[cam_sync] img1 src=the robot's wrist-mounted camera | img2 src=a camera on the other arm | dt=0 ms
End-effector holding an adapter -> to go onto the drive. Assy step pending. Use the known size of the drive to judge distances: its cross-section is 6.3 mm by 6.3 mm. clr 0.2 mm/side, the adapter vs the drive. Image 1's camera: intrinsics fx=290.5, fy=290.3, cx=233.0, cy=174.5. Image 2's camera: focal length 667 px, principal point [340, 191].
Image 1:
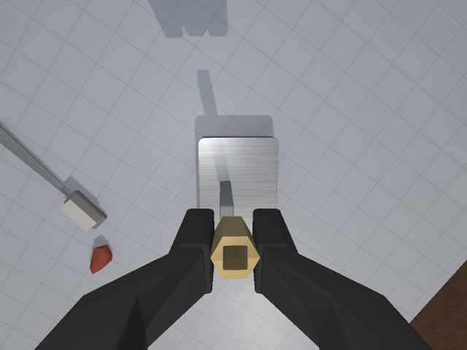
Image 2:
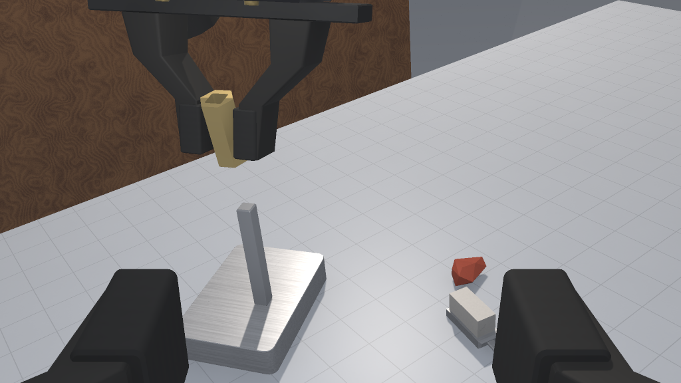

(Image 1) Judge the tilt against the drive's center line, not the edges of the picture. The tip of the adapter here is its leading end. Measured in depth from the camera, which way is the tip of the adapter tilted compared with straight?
Away from the camera
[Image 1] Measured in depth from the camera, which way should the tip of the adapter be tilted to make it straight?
Toward the camera
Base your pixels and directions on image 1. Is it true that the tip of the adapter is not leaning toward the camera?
Yes
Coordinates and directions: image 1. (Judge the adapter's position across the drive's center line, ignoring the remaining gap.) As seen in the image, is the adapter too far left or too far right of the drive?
Too far right
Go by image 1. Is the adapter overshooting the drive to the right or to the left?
right
